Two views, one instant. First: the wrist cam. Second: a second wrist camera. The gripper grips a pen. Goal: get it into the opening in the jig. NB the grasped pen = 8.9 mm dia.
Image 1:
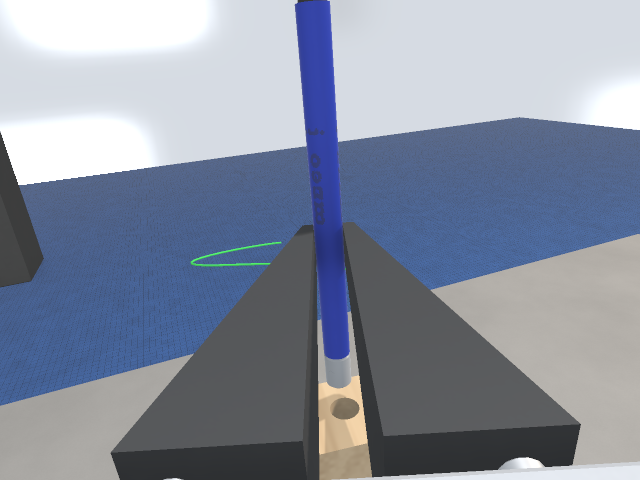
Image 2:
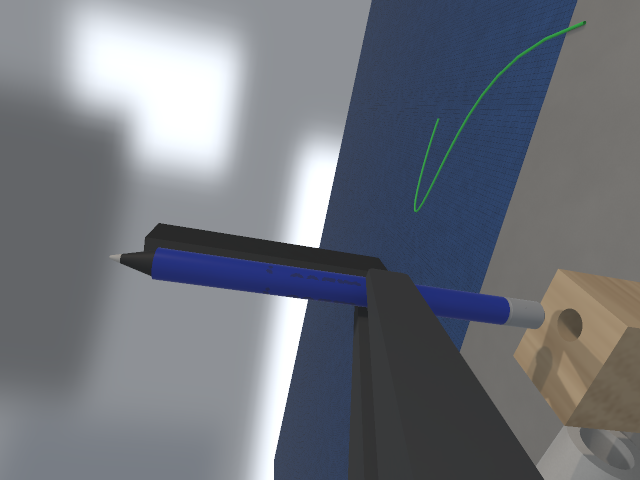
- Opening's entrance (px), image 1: (344,408)
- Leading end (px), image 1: (339,381)
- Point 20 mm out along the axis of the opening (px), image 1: (341,361)
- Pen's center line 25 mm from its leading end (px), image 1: (334,321)
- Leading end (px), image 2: (537,315)
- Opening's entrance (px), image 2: (569,324)
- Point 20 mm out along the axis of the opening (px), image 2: (512,316)
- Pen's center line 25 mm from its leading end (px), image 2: (466,305)
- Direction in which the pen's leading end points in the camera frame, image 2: [0.97, 0.15, 0.17]
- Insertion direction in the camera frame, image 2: [0.97, 0.16, 0.17]
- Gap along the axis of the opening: 9 mm
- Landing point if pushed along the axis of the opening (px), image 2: (561,319)
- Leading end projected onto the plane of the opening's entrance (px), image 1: (340,401)
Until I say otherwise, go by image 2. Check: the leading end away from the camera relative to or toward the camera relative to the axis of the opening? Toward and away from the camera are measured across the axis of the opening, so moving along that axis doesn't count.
Away
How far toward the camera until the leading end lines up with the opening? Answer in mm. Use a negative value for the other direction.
4
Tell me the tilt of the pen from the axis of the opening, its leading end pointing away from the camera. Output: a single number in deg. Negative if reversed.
0
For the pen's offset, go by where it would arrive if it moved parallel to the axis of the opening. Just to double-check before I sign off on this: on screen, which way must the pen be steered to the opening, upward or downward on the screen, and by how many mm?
Downward, 1 mm
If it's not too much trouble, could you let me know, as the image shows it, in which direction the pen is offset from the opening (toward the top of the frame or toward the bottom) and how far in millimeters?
Toward the top of the frame, 1 mm
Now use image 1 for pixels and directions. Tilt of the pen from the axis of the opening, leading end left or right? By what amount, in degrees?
0°
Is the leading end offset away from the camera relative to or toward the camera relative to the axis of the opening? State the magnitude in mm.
Away, 4 mm
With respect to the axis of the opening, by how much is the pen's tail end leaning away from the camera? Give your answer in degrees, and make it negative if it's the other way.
0
